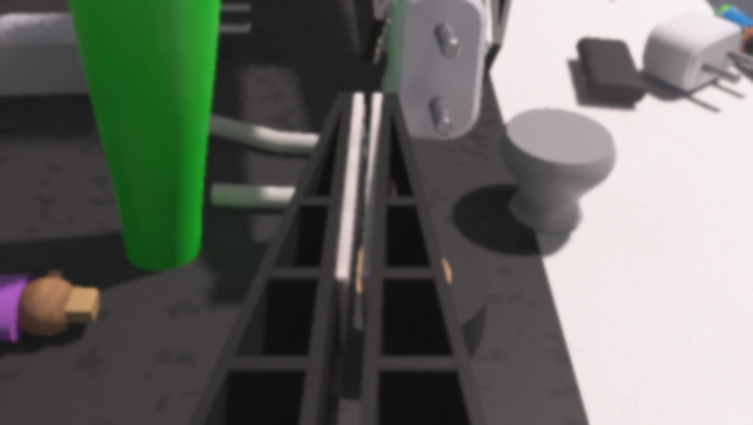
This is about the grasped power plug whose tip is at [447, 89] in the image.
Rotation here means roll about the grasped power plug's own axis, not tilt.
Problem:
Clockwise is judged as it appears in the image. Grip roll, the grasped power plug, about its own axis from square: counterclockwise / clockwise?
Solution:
counterclockwise
